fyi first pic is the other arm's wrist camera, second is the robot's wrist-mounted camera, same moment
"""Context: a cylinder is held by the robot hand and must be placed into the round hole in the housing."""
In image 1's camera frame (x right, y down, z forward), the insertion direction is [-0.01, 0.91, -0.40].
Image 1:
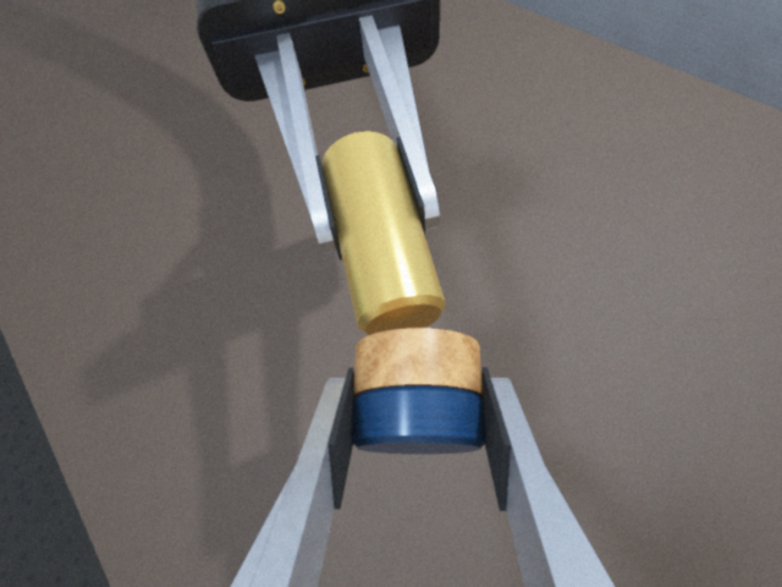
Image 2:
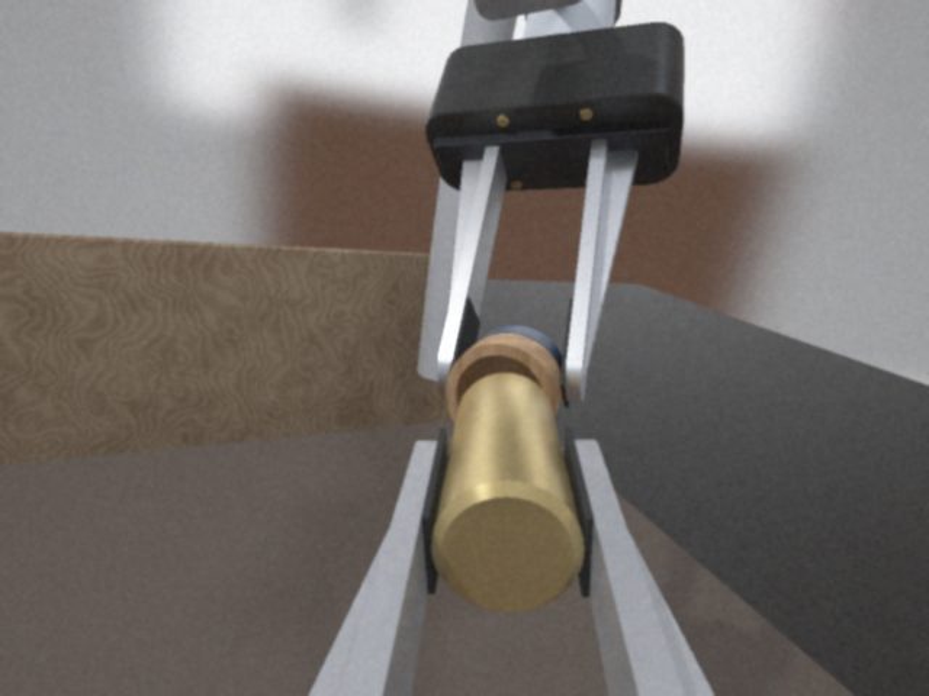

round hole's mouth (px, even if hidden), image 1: (417,348)
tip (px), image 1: (403,322)
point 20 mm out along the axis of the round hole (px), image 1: (416,286)
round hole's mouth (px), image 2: (499,398)
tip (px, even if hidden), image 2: (505,415)
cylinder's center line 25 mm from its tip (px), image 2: (505,453)
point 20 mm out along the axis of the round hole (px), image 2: (481,422)
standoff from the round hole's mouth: 9.0 mm
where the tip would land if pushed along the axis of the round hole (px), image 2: (511,405)
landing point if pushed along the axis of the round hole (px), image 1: (403,350)
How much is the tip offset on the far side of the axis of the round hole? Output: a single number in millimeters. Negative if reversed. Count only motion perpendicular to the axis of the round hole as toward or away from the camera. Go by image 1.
1.9
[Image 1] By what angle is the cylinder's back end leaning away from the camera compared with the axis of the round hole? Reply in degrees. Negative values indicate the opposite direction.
1
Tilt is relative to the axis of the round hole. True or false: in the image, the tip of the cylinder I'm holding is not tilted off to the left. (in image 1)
True
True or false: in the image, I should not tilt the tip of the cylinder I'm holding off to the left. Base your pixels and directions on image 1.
False
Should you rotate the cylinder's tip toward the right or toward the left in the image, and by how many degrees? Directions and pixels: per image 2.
Toward the right, 14°
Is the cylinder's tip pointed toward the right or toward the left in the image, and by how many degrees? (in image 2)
Toward the left, 14°
